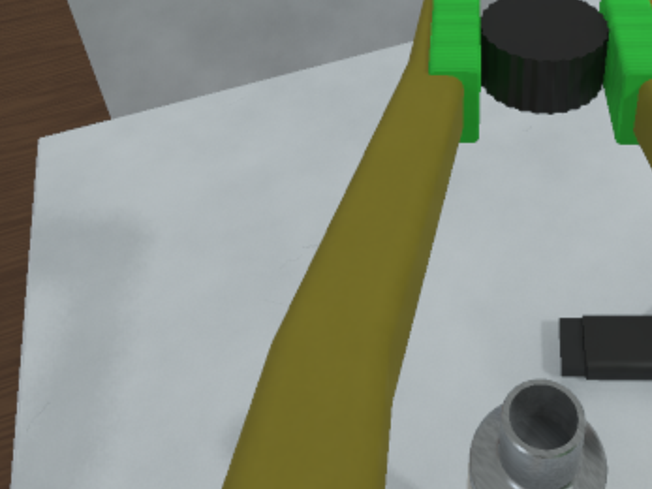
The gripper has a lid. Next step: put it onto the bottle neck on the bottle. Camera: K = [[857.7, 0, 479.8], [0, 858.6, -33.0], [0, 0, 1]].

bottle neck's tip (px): (543, 416)
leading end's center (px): (540, 75)
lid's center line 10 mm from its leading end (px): (543, 32)
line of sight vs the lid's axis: 54 degrees
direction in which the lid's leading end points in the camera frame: [-0.02, 0.88, 0.48]
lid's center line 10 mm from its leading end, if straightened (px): (544, 32)
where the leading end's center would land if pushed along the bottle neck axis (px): (514, 358)

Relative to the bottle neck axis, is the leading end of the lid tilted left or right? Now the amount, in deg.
right, 1 degree

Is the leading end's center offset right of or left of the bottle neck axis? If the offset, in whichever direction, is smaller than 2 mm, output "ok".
left

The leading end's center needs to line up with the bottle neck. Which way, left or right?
right

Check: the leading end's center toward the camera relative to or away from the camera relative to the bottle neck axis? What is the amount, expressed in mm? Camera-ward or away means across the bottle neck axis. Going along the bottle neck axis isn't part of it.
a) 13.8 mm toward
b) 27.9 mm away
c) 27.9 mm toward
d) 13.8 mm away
d

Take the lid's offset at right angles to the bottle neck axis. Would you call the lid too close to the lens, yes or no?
No
